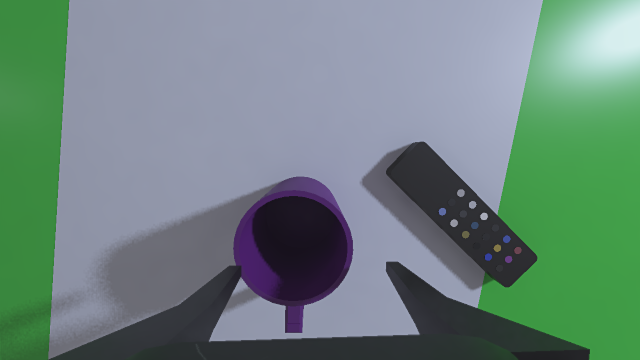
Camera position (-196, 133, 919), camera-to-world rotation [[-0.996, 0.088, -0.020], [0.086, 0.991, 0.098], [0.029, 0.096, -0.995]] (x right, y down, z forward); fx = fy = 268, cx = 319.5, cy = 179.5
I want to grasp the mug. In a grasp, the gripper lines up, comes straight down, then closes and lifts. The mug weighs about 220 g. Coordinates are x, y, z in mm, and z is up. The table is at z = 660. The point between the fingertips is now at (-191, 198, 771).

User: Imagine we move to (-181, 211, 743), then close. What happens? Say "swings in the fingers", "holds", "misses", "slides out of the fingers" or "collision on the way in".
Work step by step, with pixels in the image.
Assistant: Open fingertips: (239, 270) and (361, 267)
Their height above the table: 83 mm
Way in: clear.
The fingers overlap it by 16 mm from their tips.
Width at the pads: 64 mm
Once gripped, the pads press on it about 15° from head-on.
Weight: about 220 g
Center of mass: (298, 233), 14 mm horizontally from the middle of where it's gripped
The pads can hold that.
Answer: holds
